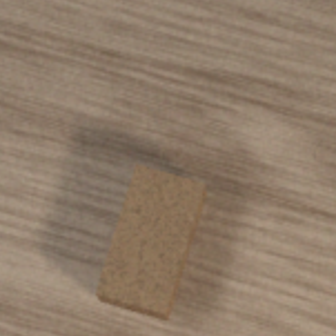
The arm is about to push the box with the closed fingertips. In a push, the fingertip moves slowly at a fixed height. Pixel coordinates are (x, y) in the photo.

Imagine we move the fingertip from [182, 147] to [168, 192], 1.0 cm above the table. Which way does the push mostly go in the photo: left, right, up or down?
down

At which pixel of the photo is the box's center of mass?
[152, 243]

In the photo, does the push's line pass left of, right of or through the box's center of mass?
Through it

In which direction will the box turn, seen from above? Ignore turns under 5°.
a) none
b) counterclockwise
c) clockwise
a
